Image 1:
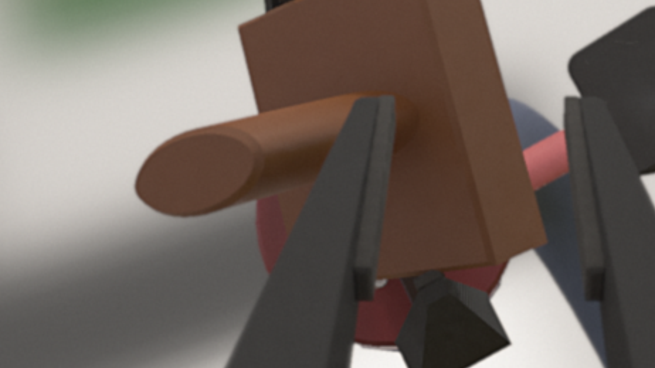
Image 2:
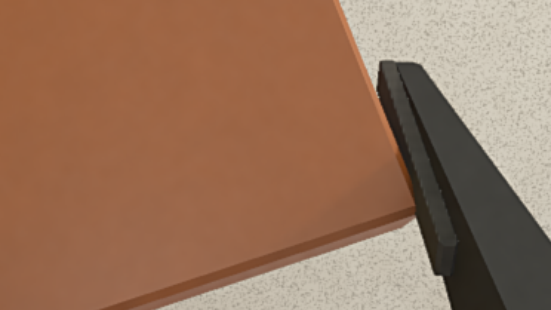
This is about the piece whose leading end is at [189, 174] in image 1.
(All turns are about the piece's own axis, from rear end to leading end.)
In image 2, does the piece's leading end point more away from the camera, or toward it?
away
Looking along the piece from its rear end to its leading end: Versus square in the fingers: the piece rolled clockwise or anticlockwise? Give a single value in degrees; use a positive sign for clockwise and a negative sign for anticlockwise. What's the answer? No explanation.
-17
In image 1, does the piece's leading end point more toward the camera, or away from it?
toward
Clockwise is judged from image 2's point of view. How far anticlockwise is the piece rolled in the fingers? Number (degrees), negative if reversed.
17
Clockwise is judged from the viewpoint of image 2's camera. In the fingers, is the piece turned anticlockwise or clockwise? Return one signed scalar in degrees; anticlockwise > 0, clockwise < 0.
17
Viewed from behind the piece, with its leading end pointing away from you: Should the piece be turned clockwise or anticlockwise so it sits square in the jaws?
clockwise
